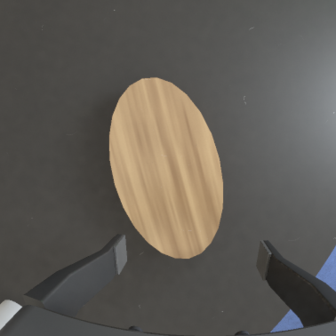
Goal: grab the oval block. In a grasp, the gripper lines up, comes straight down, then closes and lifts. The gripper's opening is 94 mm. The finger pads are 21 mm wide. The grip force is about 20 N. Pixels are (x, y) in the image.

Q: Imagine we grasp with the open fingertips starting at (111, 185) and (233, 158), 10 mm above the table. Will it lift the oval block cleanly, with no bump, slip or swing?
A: Yes.
